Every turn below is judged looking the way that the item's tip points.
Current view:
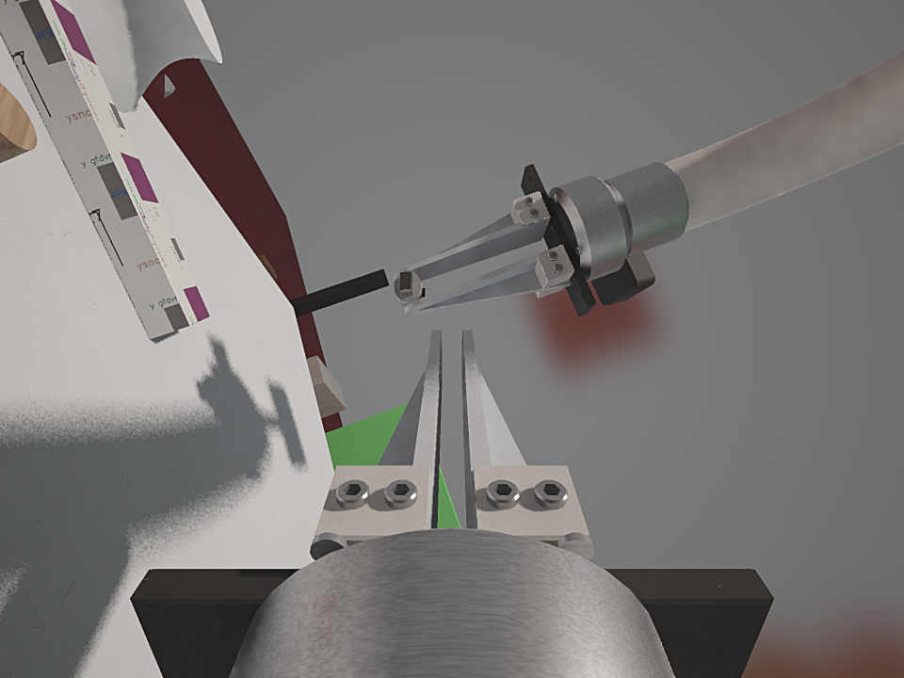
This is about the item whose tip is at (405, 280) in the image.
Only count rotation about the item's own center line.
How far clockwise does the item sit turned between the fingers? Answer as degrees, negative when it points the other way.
-19
